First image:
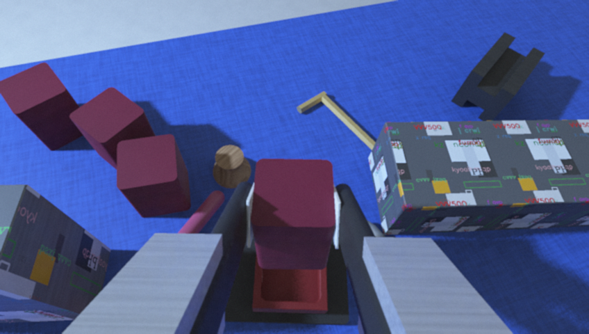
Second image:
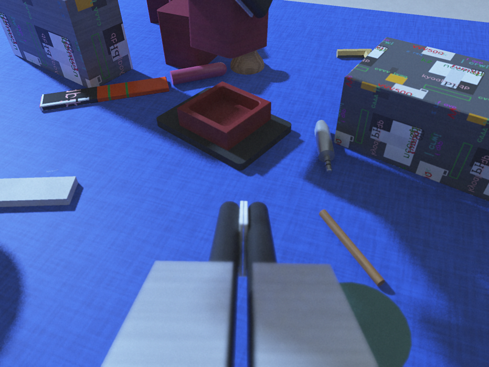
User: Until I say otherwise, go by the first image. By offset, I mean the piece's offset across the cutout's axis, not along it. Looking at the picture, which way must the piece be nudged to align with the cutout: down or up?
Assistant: Down

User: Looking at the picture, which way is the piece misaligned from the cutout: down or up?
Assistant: Up

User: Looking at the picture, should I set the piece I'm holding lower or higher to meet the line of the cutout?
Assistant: lower

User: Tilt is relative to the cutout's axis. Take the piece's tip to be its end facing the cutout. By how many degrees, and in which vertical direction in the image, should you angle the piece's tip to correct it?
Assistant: 8° up

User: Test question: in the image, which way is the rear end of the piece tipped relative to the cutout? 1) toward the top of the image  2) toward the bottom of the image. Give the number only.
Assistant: 1

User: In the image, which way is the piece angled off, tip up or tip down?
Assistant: Tip down

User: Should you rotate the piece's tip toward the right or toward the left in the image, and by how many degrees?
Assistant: Toward the left, 3°

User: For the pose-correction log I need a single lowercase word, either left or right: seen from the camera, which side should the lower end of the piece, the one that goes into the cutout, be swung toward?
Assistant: left

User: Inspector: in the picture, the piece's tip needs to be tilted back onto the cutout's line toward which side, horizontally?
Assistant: Left

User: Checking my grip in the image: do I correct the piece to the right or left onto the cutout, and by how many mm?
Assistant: Right, 1.1 mm

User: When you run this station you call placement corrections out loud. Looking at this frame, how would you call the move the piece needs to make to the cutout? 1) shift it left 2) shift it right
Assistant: 2
